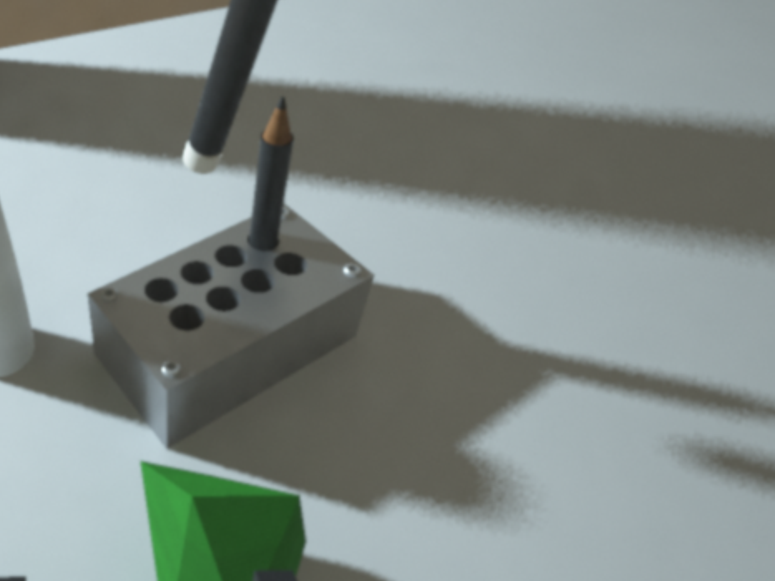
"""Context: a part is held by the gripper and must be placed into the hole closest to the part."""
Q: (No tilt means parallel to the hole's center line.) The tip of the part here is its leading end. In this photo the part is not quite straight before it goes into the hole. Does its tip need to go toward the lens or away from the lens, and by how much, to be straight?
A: Toward the lens, 11°

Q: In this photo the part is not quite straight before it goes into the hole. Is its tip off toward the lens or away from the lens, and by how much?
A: Away from the lens, 11°
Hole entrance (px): [196, 272]
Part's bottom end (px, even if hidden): [199, 162]
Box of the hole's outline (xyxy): [180, 260, 213, 284]
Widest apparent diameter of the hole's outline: 34 px
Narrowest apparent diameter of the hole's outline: 24 px
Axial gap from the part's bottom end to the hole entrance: 46.0 mm
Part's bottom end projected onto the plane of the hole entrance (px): [194, 271]
